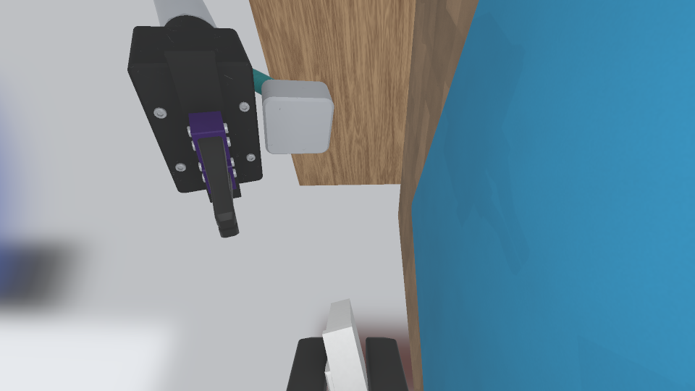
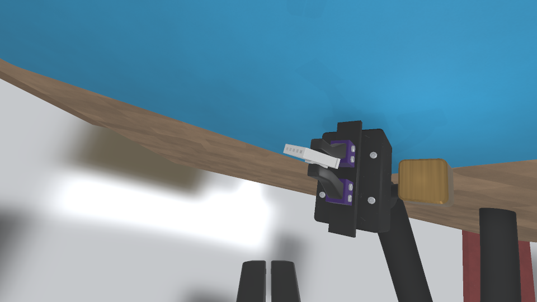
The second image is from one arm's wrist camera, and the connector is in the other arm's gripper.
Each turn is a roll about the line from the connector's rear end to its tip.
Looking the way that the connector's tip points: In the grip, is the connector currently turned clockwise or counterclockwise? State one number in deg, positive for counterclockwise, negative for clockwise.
14
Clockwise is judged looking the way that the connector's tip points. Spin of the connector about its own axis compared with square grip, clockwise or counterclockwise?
counterclockwise
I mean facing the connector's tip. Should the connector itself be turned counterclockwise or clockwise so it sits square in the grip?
counterclockwise
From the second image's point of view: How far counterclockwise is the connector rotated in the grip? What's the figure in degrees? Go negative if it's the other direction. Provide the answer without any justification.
-14
